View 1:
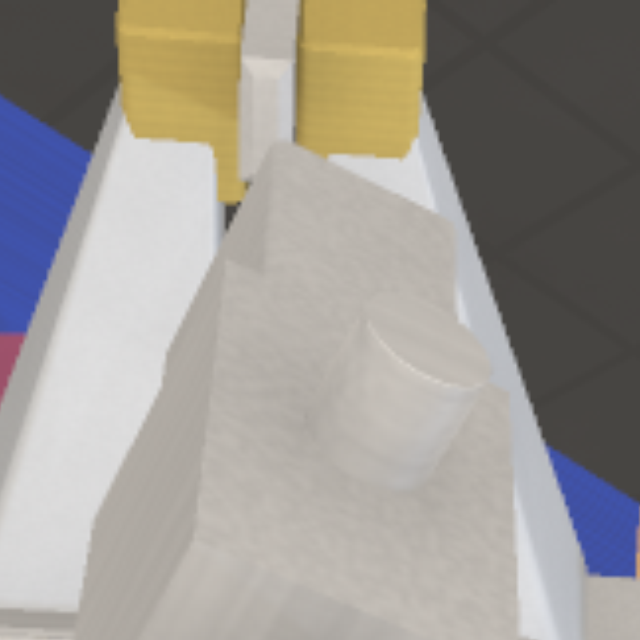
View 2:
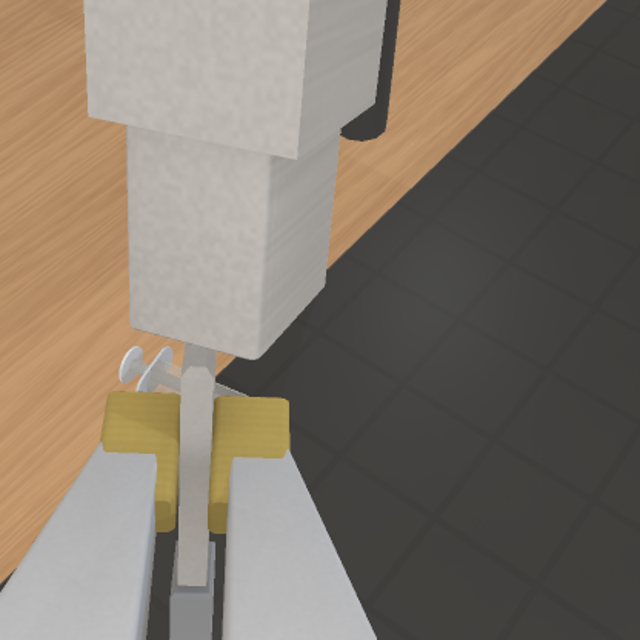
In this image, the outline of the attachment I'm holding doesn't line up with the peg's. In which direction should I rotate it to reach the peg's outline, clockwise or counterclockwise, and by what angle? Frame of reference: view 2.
Counterclockwise, 24°.
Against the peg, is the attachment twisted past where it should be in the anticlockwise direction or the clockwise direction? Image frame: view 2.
clockwise
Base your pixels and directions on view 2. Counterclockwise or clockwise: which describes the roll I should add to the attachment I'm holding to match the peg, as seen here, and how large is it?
Counterclockwise, 24°.
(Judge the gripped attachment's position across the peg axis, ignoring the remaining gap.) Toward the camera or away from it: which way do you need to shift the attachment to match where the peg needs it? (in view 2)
Away
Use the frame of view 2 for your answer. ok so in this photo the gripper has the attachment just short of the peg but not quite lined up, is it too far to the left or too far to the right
too far to the right
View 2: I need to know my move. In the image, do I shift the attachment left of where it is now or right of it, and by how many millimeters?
Left of it, 3.9 mm
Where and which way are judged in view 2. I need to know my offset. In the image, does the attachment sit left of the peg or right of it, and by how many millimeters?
Right of it, 3.9 mm
